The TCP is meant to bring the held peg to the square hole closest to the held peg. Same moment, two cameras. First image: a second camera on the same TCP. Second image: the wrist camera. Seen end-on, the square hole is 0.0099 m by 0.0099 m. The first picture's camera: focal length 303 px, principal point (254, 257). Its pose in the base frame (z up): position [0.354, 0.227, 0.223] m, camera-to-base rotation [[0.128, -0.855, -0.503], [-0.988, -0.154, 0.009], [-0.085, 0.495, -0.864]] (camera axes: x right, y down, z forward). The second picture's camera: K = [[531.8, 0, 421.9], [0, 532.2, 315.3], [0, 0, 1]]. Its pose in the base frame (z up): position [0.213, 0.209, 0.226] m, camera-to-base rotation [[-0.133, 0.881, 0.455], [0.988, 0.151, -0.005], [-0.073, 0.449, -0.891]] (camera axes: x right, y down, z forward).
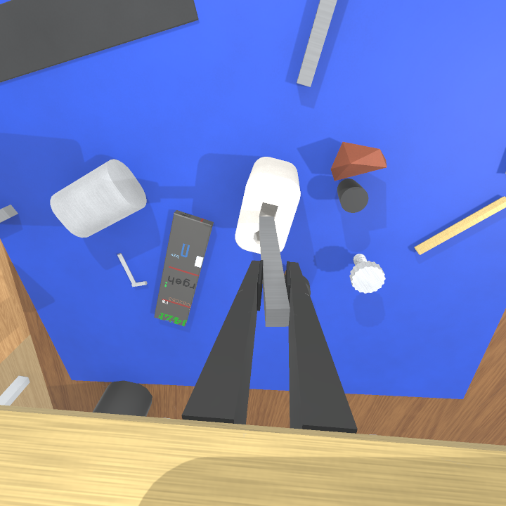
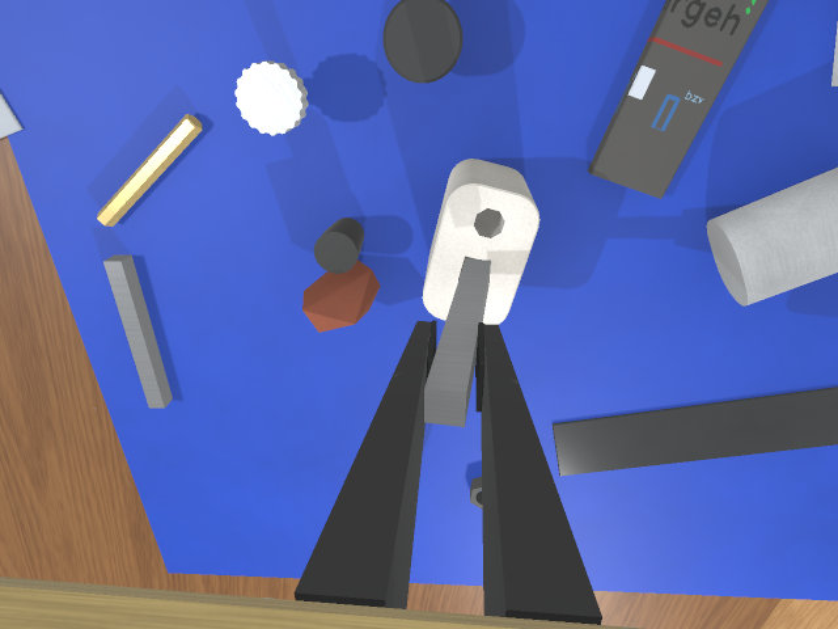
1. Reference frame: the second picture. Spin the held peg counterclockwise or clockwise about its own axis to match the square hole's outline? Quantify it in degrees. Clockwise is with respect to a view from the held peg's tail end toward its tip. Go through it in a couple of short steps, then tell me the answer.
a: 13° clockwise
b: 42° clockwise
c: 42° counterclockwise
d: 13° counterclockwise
Across its tip, its midline runs from (465, 270) to (490, 272)
Matched to the square hole, that would run from (465, 267) to (489, 274)
So it's rolled about 13° counterclockwise
So: a
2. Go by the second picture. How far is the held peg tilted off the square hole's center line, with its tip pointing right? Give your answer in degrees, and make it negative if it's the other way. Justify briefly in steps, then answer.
Tip at (477, 271)
50 mm back along its center line: (461, 337)
If it were straight, that would be at (481, 343)
The difference has a component of 19.2 px left
At about 3.84 px/mm, that's 19.2 / 3.84 = 5.0 mm
Its tail end leans asin(5.0 / 50) = 6° that way, so its tip points right
So: 6
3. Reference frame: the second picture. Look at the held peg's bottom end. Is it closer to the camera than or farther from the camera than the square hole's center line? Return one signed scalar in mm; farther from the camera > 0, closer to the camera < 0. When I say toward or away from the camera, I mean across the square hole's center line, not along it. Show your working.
The second picture: tip at (477, 271), square hole at (474, 271)
The first picture: tip at (266, 223), square hole at (268, 211)
Let g be the gap along the axis, d the offset away from the second picture's camera, and s the offset to the right in the second picture
s ≈ 1.1 mm
In the second picture it looks -0.1 mm out along the axis: 0.37 g + 0.93 d - 0.01 s = -0.1
In the first picture it looks 7.0 mm out along the axis: 0.36 g - 0.92 d + 0.17 s = 7.0
Solving: g = 9.3 mm, d = -3.8 mm
So: -3.8
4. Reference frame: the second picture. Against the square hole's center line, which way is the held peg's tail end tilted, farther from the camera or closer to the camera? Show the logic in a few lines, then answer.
Tip at (477, 271)
50 mm back along its center line: (461, 337)
If it were straight, that would be at (481, 343)
The difference has a component of 6.2 px closer to the camera
At about 3.35 px/mm, that's 6.2 / 3.35 = 1.9 mm
Its tail end leans asin(1.9 / 50) = 2° that way, so its tip points farther from the camera
So: Closer
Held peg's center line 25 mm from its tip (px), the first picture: (268, 243)
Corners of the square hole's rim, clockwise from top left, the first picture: (262, 202), (278, 206), (274, 220), (258, 216)
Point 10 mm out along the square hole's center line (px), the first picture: (267, 217)
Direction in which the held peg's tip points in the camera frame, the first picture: [-0.02, -0.52, 0.85]
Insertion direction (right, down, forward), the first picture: [0.09, -0.50, 0.86]
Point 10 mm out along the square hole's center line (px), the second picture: (474, 282)
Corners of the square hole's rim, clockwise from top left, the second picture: (464, 256), (491, 262), (483, 287), (457, 280)
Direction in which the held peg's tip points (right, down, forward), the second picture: [0.17, -0.42, 0.89]
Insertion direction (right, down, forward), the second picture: [0.07, -0.45, 0.89]
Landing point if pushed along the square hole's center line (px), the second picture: (477, 261)
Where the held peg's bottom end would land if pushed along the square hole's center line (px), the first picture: (267, 217)
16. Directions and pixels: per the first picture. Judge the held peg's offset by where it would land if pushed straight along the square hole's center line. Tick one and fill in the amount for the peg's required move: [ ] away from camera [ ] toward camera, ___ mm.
Toward camera, 3.9 mm
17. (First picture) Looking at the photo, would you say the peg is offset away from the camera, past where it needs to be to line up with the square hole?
Yes
